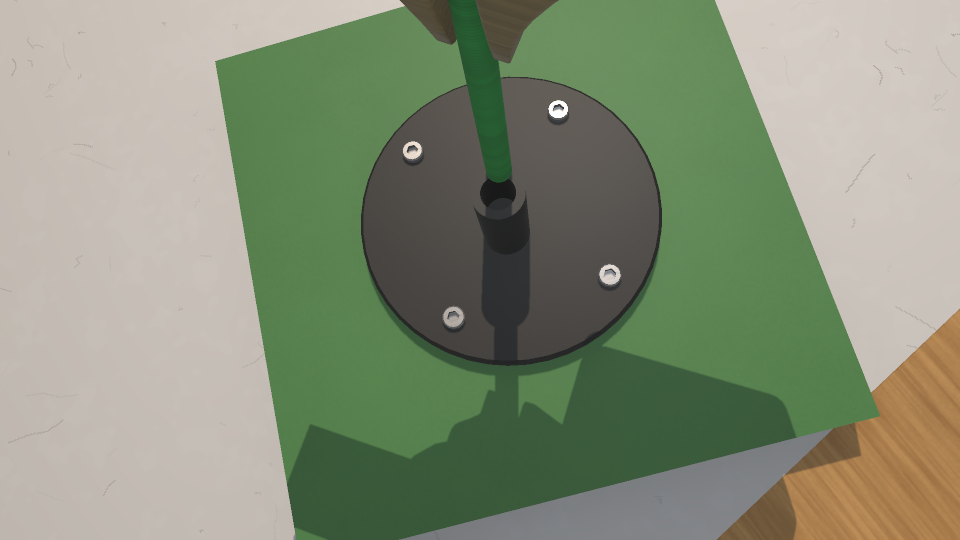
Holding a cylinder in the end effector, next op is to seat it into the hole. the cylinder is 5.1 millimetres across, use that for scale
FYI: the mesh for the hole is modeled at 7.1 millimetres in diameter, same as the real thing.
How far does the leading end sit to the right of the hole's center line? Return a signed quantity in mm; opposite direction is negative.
1
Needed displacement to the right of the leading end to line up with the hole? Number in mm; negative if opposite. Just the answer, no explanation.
-1
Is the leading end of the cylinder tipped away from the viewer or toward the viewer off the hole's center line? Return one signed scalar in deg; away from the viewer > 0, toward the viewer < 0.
-1.5
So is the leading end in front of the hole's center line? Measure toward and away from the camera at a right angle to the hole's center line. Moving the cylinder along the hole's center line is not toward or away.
No
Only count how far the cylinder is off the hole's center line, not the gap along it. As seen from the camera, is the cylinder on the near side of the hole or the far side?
far
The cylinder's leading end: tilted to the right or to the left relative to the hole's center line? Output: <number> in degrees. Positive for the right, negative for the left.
-0.7
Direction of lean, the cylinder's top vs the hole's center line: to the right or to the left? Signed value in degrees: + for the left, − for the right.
-0.7
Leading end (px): (499, 170)
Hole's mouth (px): (498, 192)
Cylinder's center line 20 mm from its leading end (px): (490, 122)
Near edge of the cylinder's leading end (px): (501, 182)
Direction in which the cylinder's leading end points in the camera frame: [0.10, 0.26, 0.96]
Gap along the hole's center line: 0 mm
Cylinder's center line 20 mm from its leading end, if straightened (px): (489, 125)
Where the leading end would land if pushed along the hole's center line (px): (499, 170)
